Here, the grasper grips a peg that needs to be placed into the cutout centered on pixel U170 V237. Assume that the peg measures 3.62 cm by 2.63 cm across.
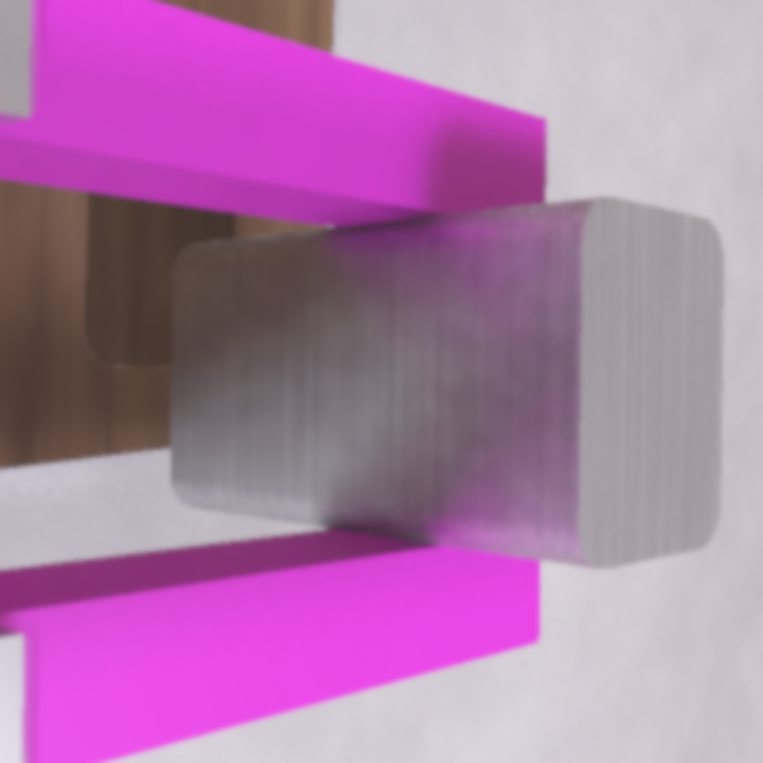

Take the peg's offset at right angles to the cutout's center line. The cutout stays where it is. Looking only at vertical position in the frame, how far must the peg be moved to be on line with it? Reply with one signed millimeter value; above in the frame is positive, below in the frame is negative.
+20 mm

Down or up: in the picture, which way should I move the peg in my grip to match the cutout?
up

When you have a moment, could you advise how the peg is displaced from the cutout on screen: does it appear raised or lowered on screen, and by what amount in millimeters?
Lowered, 20 mm

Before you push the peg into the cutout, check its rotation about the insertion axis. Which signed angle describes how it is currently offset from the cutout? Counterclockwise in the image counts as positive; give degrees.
-2.4°

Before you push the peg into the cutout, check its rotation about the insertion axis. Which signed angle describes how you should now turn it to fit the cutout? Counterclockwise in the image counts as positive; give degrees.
+2.4°

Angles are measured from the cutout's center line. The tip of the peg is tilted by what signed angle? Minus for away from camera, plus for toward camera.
-10.7°

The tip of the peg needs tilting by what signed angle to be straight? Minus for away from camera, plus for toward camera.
+10.7°

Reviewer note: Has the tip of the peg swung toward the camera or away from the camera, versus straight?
The tip has swung 10.7° away from the camera.

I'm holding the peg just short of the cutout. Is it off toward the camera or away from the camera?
It's off toward the camera.

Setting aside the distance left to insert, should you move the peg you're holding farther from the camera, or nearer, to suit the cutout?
Farther

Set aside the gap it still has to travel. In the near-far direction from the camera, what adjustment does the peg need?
Move it farther from the camera.

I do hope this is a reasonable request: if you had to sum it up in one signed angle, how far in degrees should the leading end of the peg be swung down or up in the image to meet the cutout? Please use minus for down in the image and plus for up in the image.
+4.1°

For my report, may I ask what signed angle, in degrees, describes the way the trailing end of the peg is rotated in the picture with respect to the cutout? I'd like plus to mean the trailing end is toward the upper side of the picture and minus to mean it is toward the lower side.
+4.1°

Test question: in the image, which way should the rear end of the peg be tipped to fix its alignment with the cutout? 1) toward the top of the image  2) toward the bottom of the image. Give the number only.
2
